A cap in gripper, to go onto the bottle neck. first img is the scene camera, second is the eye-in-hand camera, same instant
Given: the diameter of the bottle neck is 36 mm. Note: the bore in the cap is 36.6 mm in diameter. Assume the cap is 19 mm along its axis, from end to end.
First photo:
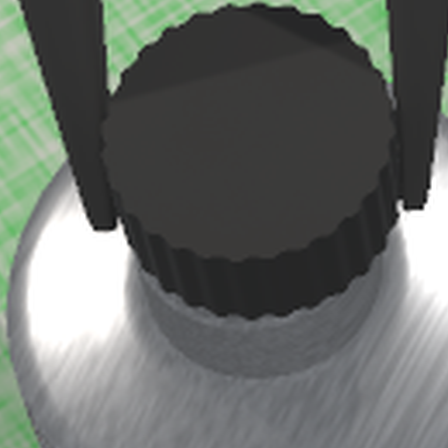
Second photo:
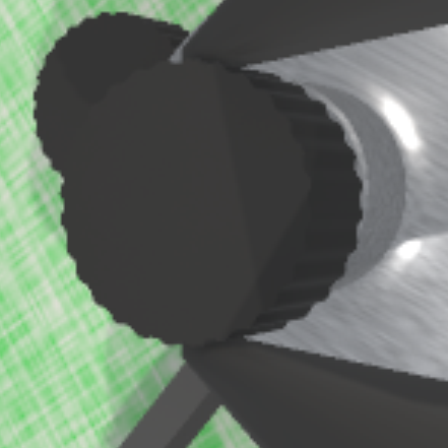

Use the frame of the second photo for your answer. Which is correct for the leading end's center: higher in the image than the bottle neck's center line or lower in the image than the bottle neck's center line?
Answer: lower

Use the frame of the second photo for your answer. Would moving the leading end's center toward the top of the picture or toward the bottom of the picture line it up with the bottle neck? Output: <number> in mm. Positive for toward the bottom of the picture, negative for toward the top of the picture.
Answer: -2.3

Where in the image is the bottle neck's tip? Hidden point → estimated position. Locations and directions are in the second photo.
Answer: [260, 188]

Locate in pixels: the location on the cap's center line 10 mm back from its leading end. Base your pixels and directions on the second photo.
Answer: [207, 202]

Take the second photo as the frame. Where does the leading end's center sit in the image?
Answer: [238, 202]

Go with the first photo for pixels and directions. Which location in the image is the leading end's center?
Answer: [261, 190]

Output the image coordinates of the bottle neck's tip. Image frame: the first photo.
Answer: [251, 215]

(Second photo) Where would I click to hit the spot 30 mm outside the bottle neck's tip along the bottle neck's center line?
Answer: [167, 186]

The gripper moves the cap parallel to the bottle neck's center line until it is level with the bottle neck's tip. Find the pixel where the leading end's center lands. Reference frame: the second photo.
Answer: [260, 202]

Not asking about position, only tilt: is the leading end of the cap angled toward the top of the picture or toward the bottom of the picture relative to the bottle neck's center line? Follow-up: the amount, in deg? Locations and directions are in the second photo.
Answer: 0 degrees

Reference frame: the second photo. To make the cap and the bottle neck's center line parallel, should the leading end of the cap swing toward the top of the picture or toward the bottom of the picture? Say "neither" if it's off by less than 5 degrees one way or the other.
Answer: neither

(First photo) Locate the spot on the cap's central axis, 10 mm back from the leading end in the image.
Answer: [254, 158]

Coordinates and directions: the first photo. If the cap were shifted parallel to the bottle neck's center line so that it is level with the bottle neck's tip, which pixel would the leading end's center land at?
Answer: [267, 215]

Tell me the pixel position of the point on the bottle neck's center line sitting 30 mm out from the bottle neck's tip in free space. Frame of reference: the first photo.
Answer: [228, 118]
